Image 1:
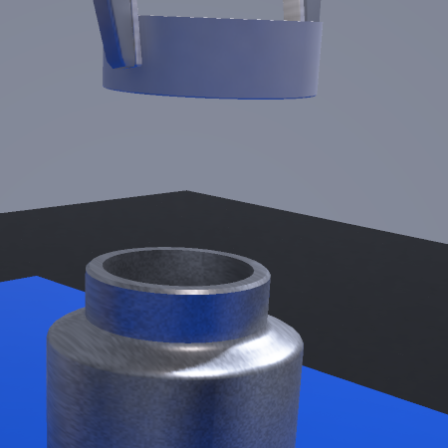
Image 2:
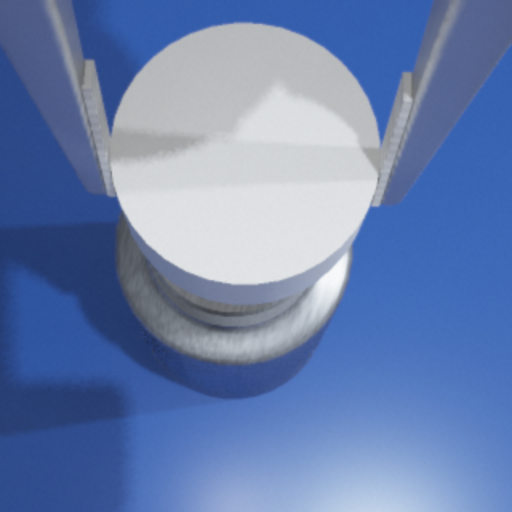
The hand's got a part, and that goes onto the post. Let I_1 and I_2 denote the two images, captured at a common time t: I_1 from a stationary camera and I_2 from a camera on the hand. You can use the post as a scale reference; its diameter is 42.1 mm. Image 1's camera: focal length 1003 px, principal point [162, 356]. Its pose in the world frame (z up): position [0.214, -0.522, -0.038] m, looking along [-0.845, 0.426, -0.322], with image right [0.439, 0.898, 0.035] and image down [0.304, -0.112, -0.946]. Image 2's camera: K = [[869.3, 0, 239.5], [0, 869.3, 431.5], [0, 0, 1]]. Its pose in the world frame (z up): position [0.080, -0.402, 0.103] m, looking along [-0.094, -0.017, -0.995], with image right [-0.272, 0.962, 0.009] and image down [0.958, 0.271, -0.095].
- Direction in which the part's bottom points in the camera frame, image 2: [-0.01, 0.09, 1.00]
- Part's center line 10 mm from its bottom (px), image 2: [244, 162]
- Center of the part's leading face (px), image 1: [209, 90]
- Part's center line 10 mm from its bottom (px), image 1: [211, 41]
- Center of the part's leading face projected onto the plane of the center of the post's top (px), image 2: [241, 249]
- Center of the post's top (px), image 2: [233, 226]
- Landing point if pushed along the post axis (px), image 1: [200, 270]
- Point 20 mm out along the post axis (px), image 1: [181, 178]
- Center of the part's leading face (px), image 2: [244, 184]
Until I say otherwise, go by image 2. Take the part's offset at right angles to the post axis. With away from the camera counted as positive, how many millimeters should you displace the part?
5.4 mm
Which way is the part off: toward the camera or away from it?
Toward the camera, 5.4 mm.
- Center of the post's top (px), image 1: [178, 266]
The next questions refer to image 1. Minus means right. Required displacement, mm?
5.1 mm
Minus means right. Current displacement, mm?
-5.1 mm
